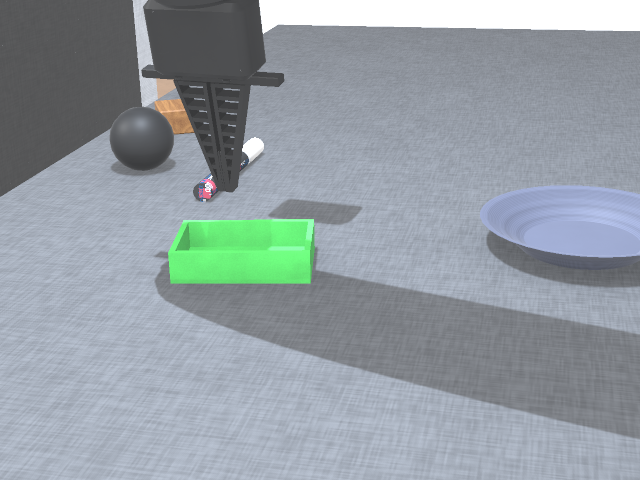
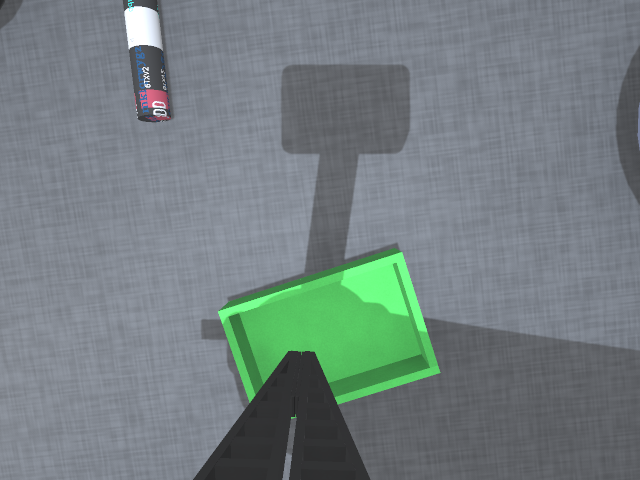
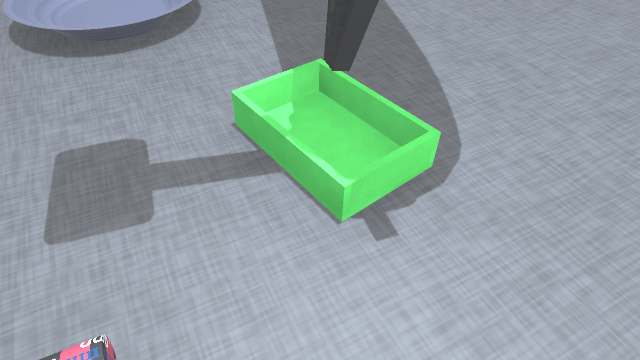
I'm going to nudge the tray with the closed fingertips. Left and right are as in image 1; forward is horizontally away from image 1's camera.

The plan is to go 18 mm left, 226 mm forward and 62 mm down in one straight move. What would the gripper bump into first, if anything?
The marker
